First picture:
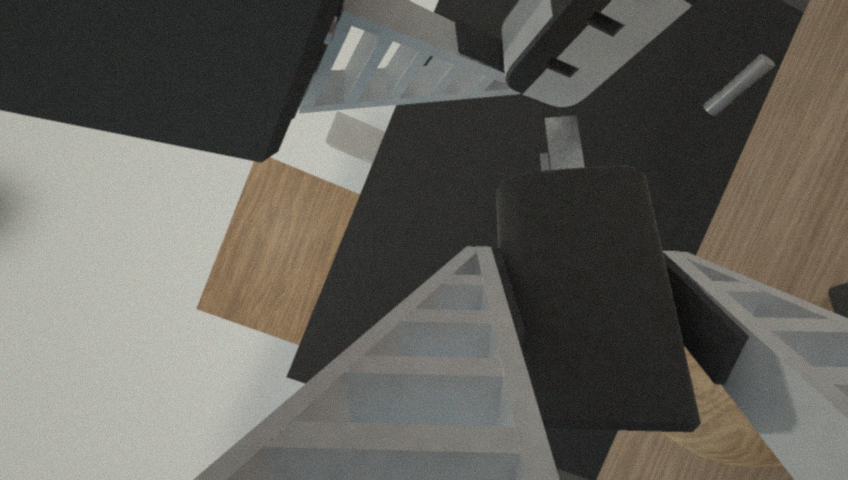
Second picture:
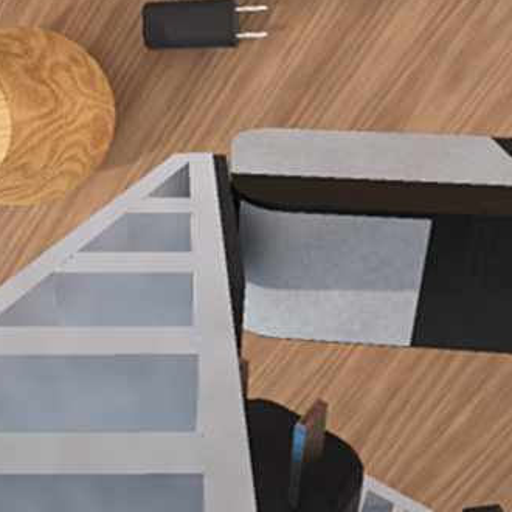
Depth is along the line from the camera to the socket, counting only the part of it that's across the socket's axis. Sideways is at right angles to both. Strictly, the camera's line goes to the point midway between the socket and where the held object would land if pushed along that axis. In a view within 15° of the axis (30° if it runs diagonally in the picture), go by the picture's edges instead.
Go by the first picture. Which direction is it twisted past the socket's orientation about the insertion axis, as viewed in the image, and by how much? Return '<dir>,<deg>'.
counterclockwise,35
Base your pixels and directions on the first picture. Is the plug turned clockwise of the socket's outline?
No.
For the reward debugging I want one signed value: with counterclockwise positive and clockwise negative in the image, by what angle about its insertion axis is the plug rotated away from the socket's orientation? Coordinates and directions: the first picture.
35°
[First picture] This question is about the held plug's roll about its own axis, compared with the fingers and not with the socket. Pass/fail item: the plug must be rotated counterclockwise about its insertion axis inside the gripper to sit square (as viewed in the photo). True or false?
False
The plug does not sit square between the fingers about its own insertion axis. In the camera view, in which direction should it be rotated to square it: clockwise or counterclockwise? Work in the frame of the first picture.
Clockwise
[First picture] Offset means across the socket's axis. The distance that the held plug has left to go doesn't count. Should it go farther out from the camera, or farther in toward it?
Farther in toward the camera, 7.4 mm.
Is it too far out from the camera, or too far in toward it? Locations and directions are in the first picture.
Too far out from the camera, 7.4 mm.
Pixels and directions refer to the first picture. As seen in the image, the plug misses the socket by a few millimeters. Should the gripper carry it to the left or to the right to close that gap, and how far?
To the right, 7.9 mm
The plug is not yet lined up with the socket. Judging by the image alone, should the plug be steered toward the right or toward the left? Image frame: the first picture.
Toward the right
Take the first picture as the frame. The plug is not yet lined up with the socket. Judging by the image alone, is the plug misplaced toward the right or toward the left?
Toward the left
